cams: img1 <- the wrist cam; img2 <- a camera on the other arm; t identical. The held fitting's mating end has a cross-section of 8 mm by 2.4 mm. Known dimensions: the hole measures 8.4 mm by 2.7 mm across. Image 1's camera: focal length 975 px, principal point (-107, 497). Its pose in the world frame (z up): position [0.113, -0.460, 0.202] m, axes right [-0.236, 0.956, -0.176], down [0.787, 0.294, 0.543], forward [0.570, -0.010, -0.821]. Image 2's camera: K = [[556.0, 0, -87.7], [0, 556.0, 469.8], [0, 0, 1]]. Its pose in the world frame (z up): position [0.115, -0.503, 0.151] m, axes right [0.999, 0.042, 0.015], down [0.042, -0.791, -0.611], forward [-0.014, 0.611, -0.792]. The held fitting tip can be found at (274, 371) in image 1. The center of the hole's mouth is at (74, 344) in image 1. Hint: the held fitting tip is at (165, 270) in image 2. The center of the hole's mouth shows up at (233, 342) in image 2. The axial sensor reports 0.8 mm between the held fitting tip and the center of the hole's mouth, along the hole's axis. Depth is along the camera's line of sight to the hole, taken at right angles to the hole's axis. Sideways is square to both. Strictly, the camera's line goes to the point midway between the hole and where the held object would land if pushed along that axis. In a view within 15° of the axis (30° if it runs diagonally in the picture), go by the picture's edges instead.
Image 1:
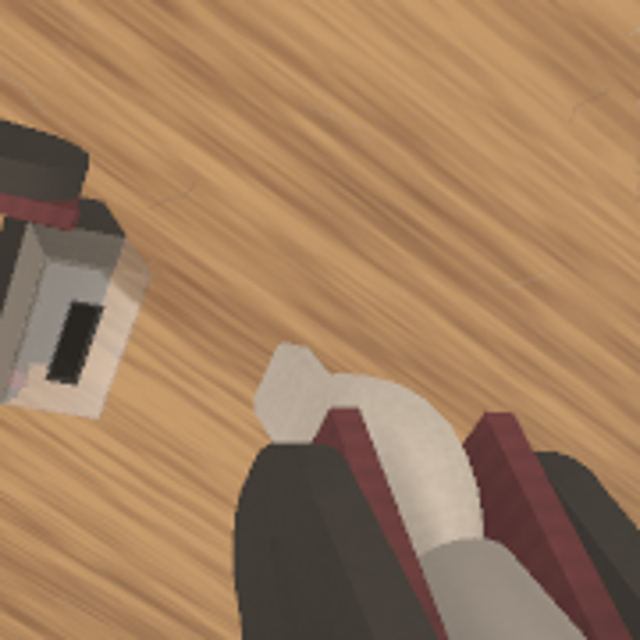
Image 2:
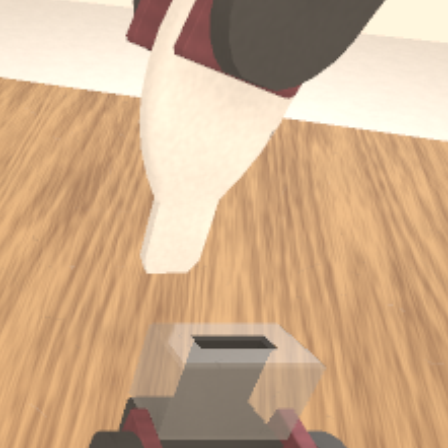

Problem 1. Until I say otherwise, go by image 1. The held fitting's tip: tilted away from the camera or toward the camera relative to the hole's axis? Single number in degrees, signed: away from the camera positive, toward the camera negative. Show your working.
Tip at (274, 371)
30 mm back along its center line: (392, 535)
If it were straight, that would be at (408, 548)
The difference has a component of 18.1 px toward the camera
At about 9.03 px/mm, that's 18.1 / 9.03 = 2.0 mm
Its tail end leans asin(2.0 / 30) = 4° that way, so its tip points away from the camera
=> 4
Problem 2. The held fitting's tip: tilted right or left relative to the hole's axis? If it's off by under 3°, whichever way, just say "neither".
neither
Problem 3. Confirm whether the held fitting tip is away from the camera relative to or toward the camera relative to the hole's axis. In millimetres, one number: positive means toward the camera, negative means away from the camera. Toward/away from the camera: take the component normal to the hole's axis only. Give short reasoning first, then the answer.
Image 1: tip at (274, 371), hole at (74, 344)
Image 2: tip at (165, 270), hole at (233, 342)
Let g be the gap along the axis, d the offset away from image 1's camera, and s the offset to the right in image 1
s ≈ 15.6 mm
In image 1 it looks 11.0 mm out along the axis: 0.48 g + 0.87 d - 0.14 s = 11.0
In image 2 it looks 7.7 mm out along the axis: 0.92 g + 0.39 d + 0.08 s = 7.7
Solving: g = 0.8 mm, d = 14.7 mm
=> -14.7
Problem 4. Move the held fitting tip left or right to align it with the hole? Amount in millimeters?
left, 15.6 mm
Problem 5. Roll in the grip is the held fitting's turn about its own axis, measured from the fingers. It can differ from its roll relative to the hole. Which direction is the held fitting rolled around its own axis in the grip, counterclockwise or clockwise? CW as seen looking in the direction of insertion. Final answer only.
clockwise
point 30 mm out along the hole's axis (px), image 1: (146, 516)
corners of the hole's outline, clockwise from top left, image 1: (73, 304), (99, 309), (74, 381), (49, 377)
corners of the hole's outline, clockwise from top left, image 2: (195, 336), (262, 336), (272, 347), (203, 347)
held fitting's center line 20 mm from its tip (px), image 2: (210, 116)
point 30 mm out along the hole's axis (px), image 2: (360, 30)
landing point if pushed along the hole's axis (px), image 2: (163, 275)
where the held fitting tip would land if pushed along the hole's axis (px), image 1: (271, 368)
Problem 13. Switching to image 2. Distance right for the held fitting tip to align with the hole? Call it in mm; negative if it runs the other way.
11.0
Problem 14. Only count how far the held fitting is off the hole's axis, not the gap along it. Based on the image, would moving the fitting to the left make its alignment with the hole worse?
Yes
